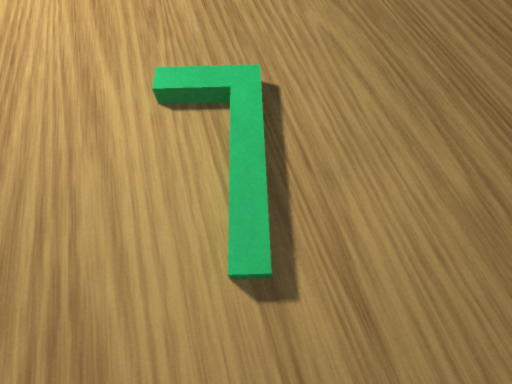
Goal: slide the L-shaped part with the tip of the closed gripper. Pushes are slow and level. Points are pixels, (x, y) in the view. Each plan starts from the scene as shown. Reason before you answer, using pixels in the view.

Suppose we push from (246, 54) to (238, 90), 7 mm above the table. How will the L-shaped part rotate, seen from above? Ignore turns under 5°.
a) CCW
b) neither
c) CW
Center of mass: (231, 134)
Looking along the push, its line passes 2 mm right of the center of mass.
That leaves almost no lever to turn it.
Answer: b

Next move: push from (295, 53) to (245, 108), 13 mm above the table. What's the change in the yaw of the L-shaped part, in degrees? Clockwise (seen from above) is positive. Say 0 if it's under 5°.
Center of mass: (231, 134)
Looking along the push, its line passes 4 mm right of the center of mass.
The fingertip meets that side 54° from head-on, so it slides along it, and the force ends up right of the center of mass.
That turns it counterclockwise.
Answer: -12

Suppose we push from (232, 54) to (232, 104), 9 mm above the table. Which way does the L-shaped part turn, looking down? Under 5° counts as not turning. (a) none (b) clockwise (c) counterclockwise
Center of mass: (231, 134)
The line of the push goes through the center of mass.
That leaves almost no lever to turn it.
Answer: a

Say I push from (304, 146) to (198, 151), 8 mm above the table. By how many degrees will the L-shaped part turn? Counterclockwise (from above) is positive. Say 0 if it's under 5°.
Center of mass: (231, 134)
Looking along the push, its line passes 13 mm left of the center of mass.
Pushing on the left turns it clockwise.
Answer: -27

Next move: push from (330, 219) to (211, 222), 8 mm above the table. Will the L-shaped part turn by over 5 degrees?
Center of mass: (231, 134)
Looking along the push, its line passes 68 mm left of the center of mass.
Pushing on the left turns it clockwise.
Answer: Yes.

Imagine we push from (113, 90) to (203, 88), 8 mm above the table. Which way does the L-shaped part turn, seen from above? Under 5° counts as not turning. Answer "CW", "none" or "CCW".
Center of mass: (231, 134)
Looking along the push, its line passes 49 mm left of the center of mass.
Pushing on the left turns it clockwise.
Answer: CW
